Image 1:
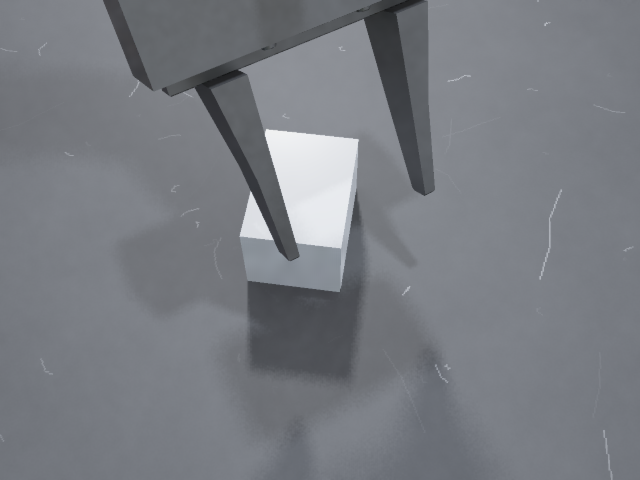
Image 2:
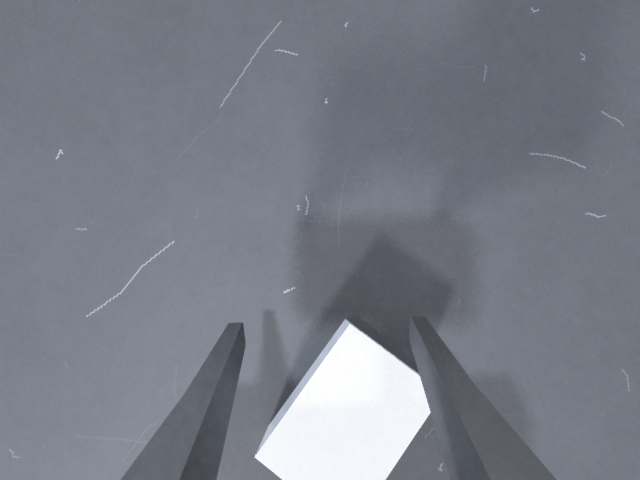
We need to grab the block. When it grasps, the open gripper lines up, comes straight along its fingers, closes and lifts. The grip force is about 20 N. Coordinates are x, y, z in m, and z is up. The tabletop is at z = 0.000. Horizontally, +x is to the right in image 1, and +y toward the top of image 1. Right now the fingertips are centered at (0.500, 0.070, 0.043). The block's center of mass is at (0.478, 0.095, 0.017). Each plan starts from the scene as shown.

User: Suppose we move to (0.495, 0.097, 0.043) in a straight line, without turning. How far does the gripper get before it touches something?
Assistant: All the way

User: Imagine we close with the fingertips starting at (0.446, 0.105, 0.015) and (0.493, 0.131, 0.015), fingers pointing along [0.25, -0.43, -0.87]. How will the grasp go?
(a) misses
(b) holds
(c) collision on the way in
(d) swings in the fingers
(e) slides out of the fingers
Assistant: e

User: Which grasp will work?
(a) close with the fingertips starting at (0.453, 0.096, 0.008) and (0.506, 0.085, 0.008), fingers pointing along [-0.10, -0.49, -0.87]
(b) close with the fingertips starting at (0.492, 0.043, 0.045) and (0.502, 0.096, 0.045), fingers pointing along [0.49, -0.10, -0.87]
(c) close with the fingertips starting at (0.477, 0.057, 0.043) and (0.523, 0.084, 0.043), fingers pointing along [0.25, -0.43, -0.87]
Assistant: (a)

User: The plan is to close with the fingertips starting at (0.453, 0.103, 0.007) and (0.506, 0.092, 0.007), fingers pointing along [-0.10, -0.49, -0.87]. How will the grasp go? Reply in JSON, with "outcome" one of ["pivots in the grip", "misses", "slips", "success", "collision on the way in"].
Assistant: {"outcome": "success"}

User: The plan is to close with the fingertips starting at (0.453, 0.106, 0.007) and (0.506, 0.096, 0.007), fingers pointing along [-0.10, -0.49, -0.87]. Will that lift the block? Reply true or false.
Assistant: true

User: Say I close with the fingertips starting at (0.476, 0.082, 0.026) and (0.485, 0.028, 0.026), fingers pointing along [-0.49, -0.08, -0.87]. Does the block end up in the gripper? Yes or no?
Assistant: No

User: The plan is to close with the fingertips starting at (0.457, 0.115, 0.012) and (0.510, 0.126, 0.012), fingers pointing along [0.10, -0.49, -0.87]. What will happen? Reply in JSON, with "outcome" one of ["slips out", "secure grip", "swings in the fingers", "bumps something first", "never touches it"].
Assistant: {"outcome": "slips out"}

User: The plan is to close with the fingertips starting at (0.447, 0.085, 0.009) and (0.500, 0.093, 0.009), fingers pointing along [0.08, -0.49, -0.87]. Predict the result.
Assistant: A finger hits the block on the way in.

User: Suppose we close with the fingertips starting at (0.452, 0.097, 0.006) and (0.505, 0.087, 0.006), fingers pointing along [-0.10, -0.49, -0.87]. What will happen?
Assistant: It's held firmly, and lifts cleanly.

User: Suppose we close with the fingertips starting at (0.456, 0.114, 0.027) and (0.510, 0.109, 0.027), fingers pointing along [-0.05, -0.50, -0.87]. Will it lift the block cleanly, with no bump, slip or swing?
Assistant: Yes

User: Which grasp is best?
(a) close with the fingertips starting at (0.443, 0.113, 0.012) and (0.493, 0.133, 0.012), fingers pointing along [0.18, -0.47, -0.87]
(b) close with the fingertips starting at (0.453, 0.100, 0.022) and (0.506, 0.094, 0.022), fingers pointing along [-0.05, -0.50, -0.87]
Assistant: (b)

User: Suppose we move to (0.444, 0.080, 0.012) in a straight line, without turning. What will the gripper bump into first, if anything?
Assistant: The block
